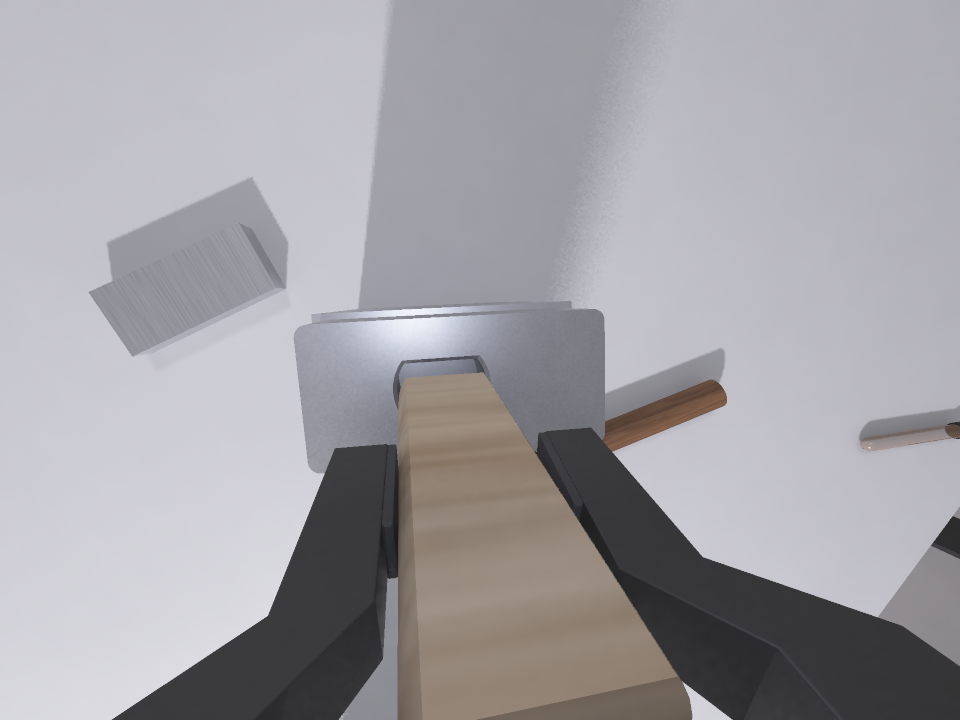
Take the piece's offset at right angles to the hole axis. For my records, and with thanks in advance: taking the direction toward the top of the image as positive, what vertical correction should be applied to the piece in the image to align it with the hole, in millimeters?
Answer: +1.2 mm
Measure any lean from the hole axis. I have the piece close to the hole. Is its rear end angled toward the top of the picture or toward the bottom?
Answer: Bottom
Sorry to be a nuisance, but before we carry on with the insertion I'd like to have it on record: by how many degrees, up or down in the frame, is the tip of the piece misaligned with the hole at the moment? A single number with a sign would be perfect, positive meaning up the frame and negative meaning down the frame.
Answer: +8°
